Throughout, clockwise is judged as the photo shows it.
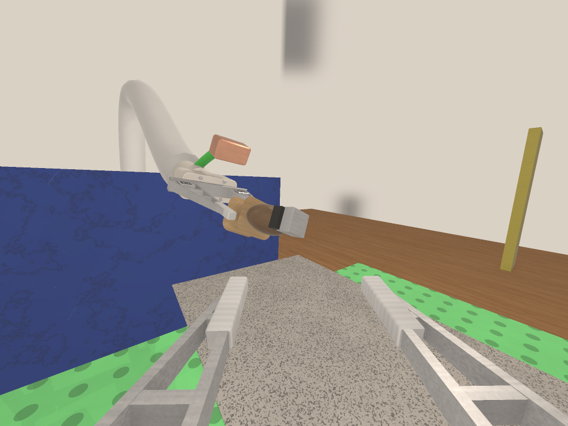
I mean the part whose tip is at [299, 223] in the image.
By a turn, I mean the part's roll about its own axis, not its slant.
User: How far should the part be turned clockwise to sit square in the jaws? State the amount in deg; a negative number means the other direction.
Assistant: -16

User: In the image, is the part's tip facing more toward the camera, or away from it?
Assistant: toward
